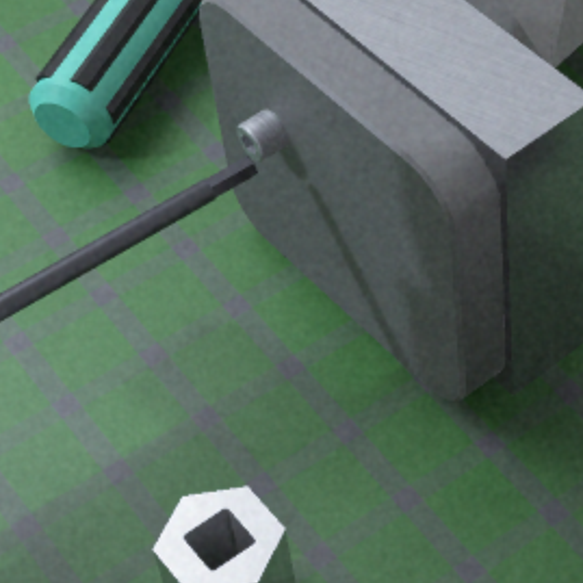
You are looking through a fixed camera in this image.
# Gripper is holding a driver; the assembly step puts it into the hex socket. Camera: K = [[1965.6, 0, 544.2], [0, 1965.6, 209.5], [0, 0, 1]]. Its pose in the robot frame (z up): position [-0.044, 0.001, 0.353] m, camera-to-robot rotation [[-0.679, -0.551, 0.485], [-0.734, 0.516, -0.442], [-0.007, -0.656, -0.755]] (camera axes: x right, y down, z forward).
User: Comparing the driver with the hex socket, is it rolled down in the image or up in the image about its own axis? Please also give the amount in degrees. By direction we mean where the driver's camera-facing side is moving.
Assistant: Unclear from this view: probably between 1 degree down and 43 degrees down. A closer look or another angle would help.
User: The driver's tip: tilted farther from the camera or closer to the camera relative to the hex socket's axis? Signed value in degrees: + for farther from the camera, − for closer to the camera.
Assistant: -2
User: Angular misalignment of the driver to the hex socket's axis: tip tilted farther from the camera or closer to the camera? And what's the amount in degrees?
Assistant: 2 degrees closer
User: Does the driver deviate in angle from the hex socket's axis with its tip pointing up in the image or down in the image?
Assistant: down
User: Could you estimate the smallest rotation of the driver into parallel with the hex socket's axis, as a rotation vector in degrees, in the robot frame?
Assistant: [0, 0, 3]
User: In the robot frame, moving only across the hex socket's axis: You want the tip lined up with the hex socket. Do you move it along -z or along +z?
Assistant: +z
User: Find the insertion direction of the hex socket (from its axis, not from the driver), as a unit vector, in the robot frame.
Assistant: [0.00, -1.00, 0.00]
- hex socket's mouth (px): (248, 144)
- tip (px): (251, 165)
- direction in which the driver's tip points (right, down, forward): [0.77, -0.48, 0.42]
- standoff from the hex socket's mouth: 2 mm
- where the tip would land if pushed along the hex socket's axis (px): (261, 159)
